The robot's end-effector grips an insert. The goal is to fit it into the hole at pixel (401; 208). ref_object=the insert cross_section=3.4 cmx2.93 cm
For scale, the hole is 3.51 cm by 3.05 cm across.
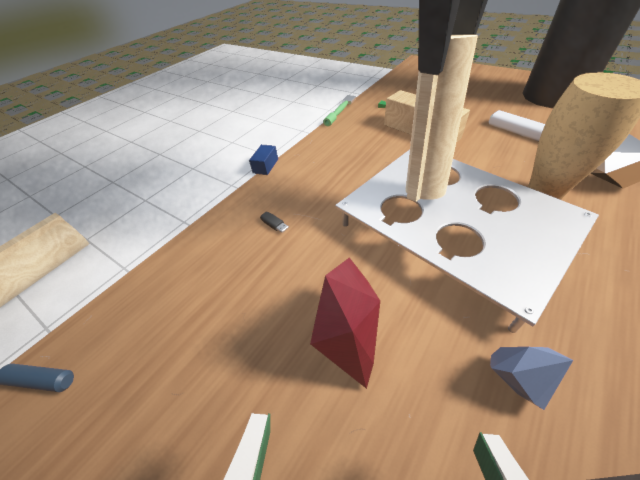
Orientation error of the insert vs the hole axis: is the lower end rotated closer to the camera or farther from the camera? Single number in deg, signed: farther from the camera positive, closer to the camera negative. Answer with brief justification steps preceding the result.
Lower end at [425, 190]
50 mm back along its center line: [436, 121]
If it were straight, that would be at [440, 128]
The difference has a component of 8.1 px farther from the camera
At about 0.77 px/mm, that's 8.1 / 0.77 = 10.5 mm
Its upper end leans asin(10.5 / 50) = 12° that way, so its lower end points closer to the camera
Final answer: -12
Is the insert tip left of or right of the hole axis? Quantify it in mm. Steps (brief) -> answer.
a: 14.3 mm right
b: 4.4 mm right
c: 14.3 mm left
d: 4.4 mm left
Lower end at [425, 190], hole at [401, 208]
Gap along the axis ≈ 7.0 mm
Pushed straight in, it lands at [423, 197]
Its miss has a component of 19.4 px right
Scale that way ≈ 1.36 px/mm
Offset = 19.4 / 1.36 = 14.3 mm
Final answer: a
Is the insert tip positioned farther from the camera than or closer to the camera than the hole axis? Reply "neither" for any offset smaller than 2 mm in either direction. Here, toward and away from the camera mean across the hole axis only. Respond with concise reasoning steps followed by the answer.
Lower end at [425, 190], hole at [401, 208]
Gap along the axis ≈ 7.0 mm
Pushed straight in, it lands at [423, 197]
Its miss has a component of 14.0 px farther from the camera
Scale that way ≈ 0.87 px/mm
Offset = 14.0 / 0.87 = 16.1 mm
Final answer: farther
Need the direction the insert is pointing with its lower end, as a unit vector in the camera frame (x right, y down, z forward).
[0.06, 0.81, 0.58]
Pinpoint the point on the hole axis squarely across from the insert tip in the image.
[402, 201]
